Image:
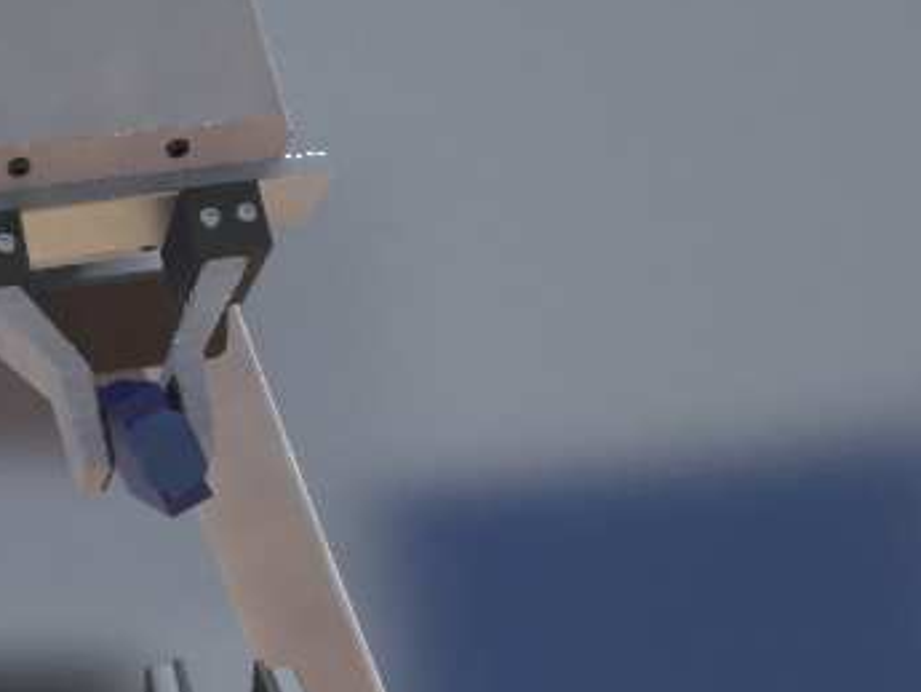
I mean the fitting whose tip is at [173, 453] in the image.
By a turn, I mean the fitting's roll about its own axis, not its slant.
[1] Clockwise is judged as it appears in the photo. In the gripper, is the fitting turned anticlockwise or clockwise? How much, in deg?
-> 20° anticlockwise
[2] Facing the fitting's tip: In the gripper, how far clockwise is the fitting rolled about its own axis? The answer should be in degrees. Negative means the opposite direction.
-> -20
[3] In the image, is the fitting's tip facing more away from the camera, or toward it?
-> toward
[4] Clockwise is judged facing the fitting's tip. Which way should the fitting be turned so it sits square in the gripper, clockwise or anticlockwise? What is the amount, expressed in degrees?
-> 20° clockwise
